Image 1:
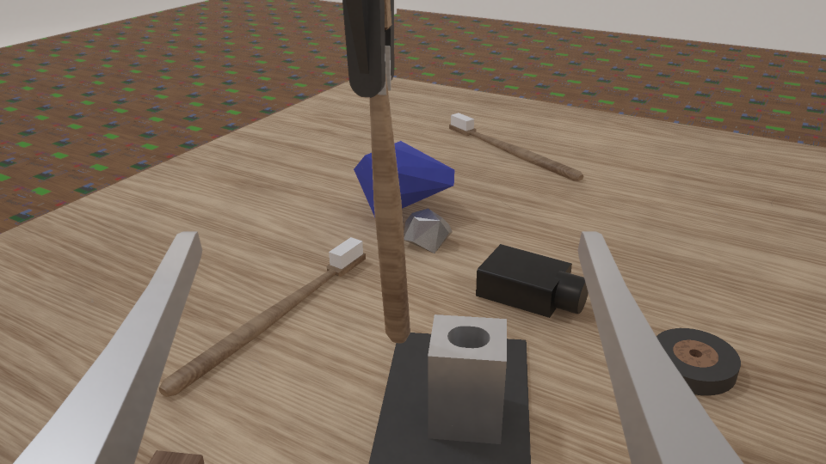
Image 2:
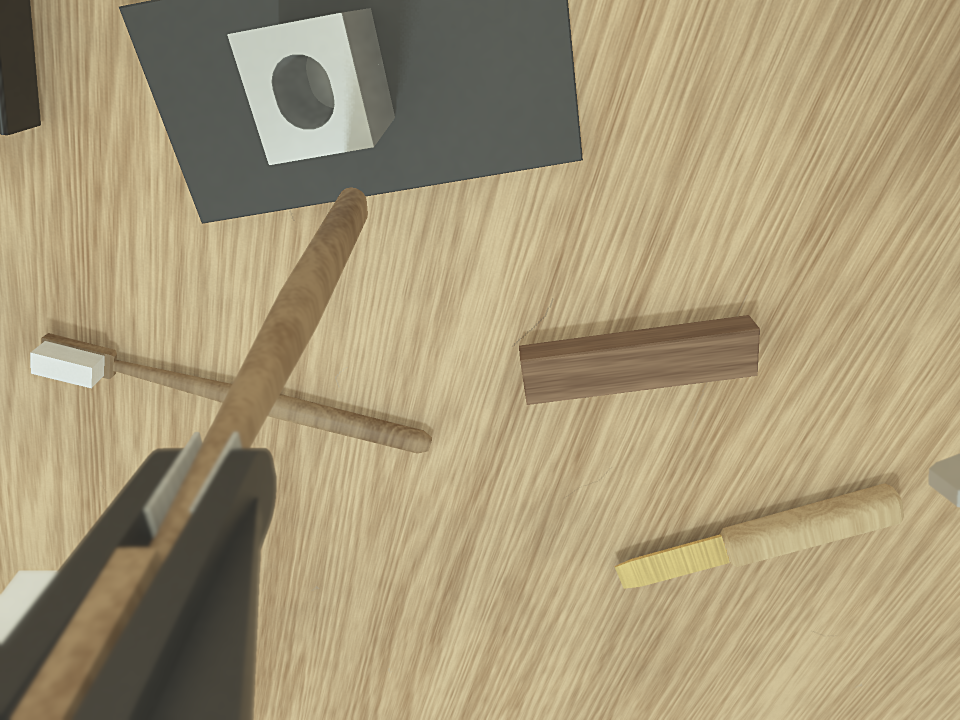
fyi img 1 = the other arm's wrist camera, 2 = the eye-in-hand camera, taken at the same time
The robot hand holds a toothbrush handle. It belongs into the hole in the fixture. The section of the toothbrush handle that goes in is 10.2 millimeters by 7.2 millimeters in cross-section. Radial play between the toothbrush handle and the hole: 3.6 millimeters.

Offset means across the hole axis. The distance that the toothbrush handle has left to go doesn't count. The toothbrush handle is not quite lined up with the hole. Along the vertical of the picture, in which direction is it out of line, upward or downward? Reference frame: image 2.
Downward
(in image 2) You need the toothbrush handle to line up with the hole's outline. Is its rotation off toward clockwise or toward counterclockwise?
It's off toward clockwise.
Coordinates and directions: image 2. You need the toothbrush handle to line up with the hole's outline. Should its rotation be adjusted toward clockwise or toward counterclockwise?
It should be adjusted toward counterclockwise.
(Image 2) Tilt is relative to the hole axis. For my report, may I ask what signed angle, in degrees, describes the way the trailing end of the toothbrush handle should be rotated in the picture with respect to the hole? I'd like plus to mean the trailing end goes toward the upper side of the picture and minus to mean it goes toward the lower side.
+3°
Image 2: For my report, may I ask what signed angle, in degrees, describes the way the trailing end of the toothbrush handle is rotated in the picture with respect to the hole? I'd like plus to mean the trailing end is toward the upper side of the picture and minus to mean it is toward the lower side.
-3°
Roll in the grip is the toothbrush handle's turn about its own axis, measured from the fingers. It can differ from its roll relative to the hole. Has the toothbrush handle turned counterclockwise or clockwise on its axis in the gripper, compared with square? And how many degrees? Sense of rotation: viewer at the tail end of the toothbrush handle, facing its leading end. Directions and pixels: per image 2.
0°
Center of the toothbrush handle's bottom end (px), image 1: (398, 339)
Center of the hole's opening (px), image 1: (468, 336)
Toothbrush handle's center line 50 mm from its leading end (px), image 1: (389, 230)
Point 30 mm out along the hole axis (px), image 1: (470, 274)
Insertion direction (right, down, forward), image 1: [0.01, 0.87, 0.49]
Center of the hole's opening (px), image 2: (303, 92)
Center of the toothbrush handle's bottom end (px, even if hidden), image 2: (356, 201)
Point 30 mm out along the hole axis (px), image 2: (267, 112)
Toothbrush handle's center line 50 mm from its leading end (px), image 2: (312, 283)
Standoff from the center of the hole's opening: 0.09 cm
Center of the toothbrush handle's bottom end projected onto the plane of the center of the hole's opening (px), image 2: (356, 200)
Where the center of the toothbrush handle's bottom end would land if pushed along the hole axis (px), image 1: (398, 341)
